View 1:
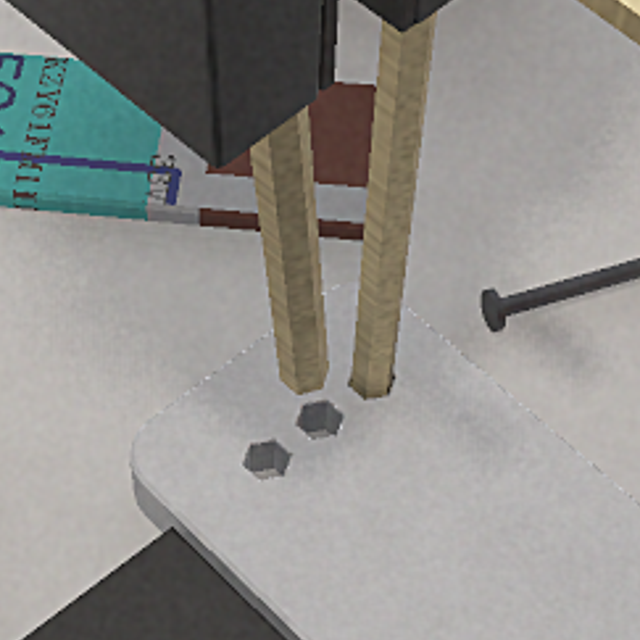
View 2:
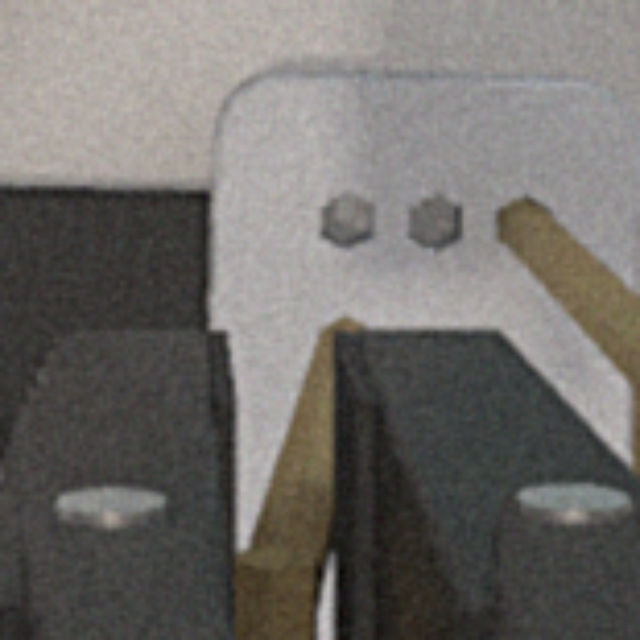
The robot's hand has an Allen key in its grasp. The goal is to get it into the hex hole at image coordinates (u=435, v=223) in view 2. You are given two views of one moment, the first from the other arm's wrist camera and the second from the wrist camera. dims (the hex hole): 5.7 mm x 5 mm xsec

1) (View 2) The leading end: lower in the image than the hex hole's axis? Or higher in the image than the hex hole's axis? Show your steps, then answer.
Leading end at (346, 343), hex hole at (435, 223)
Gap along the axis ≈ 25.0 mm
Pushed straight in, it lands at (328, 295)
Its miss has a component of 72.1 px toward the bottom of the picture
Scale that way ≈ 10.43 px/mm
Offset = 72.1 / 10.43 = 6.9 mm
Answer: lower
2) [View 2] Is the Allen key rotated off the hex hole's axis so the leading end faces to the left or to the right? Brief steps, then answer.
Leading end at (346, 343)
50 mm back along its center line: (309, 480)
If it were straight, that would be at (398, 479)
The difference has a component of 88.5 px to the left
At about 14.99 px/mm, that's 88.5 / 14.99 = 5.9 mm
Its tail end leans asin(5.9 / 50) = 7° that way, so its leading end points to the right
Answer: right
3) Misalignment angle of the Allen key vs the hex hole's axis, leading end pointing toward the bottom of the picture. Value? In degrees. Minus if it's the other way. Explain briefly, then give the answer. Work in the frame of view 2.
Leading end at (346, 343)
50 mm back along its center line: (309, 480)
If it were straight, that would be at (398, 479)
The difference has a component of 2.2 px toward the bottom of the picture
At about 14.63 px/mm, that's 2.2 / 14.63 = 0.2 mm
Its tail end leans asin(0.2 / 50) = 0° that way
Answer: 0
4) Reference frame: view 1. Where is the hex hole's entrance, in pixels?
(320, 419)
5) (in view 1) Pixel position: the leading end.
(304, 375)
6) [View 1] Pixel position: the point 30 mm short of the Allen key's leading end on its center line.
(285, 193)
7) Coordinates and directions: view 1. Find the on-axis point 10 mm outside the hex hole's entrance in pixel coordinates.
(323, 368)
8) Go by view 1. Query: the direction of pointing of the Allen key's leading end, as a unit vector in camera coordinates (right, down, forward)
[0.11, 0.38, 0.92]
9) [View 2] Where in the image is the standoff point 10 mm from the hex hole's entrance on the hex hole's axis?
(447, 238)
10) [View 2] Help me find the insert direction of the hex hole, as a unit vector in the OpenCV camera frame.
[0.01, -0.14, 0.99]
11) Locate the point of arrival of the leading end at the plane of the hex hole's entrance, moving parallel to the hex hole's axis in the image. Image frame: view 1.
(298, 506)
